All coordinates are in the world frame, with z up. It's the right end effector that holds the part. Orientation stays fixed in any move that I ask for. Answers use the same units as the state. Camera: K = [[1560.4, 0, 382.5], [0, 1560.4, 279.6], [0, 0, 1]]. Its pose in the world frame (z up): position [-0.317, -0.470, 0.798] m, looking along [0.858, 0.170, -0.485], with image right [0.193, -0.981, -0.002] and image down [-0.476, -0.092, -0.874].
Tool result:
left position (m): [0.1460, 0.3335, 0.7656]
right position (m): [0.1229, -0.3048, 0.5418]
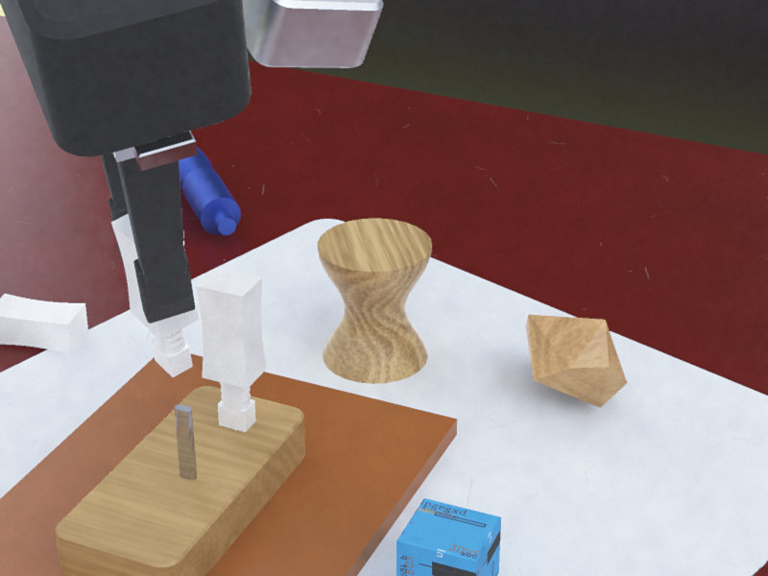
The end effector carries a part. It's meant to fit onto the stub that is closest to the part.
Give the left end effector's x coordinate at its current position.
0.1460
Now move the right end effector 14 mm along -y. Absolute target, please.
[0.1229, -0.3188, 0.5418]
